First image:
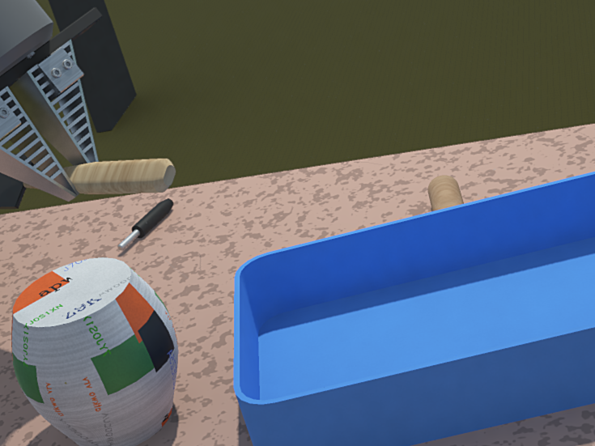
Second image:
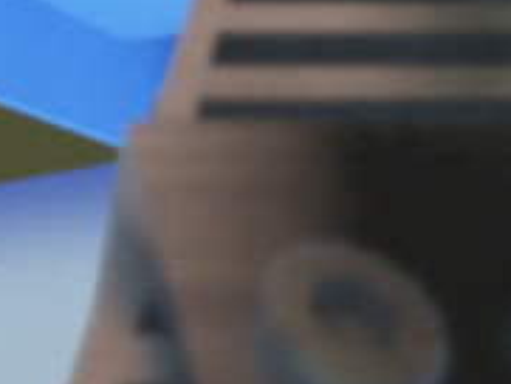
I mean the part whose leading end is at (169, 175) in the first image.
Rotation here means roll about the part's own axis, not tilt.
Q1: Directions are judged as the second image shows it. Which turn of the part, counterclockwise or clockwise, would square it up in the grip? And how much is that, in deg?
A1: 30° counterclockwise
